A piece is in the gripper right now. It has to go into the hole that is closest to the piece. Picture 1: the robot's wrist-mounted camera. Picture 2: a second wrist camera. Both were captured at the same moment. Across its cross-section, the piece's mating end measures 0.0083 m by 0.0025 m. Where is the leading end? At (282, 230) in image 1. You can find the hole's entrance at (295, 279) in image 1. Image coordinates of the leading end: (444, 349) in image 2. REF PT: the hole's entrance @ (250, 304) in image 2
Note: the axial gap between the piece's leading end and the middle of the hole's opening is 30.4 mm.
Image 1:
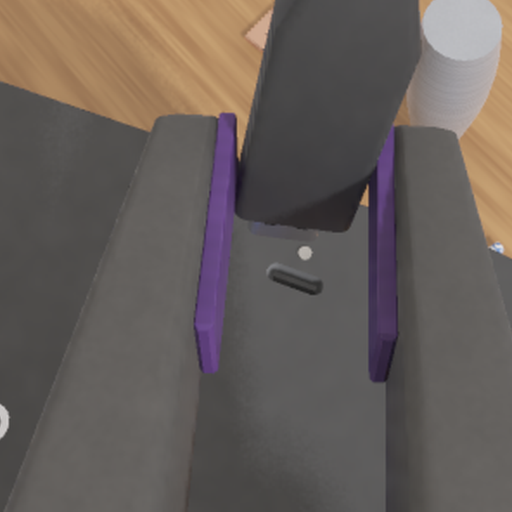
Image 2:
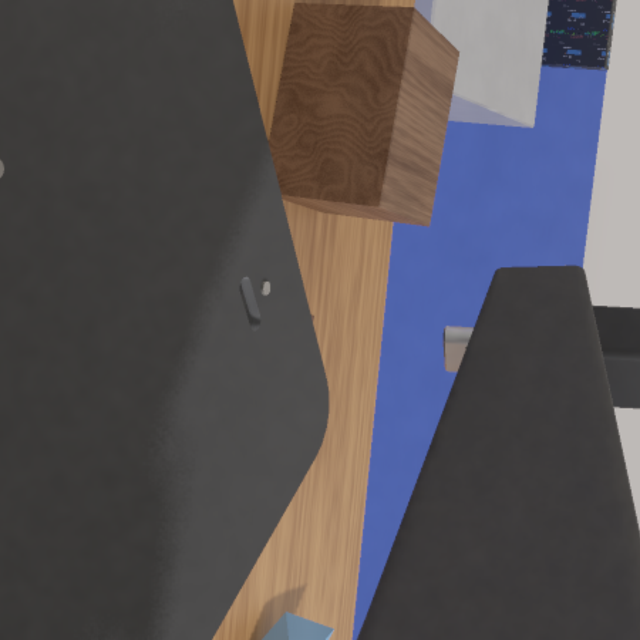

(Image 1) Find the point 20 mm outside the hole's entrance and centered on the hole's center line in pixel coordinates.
(297, 220)

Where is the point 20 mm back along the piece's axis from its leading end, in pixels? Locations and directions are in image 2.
(600, 357)

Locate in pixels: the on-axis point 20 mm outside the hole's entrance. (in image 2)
(384, 313)

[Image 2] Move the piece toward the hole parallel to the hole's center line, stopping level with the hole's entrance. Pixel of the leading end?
(228, 333)

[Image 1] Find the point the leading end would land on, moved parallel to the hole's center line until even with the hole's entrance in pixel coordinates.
(281, 319)

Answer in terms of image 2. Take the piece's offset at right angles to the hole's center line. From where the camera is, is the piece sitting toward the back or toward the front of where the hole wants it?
front

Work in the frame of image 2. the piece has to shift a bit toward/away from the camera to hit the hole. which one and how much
away, 4.9 mm

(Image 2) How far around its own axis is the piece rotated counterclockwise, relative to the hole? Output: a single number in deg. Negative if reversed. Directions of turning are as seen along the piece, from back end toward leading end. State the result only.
+17

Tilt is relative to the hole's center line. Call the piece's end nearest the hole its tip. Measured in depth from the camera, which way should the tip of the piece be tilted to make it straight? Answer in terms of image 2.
Away from the camera

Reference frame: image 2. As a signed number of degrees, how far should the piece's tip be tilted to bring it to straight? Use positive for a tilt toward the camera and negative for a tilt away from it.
-11°

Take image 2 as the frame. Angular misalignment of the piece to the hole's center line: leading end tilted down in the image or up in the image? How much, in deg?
Down, 1 degree

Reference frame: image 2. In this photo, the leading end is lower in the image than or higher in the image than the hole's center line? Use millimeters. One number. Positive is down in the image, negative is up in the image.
+4.2

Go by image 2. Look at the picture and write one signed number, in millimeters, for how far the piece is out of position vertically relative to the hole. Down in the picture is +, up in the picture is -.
+4.2 mm
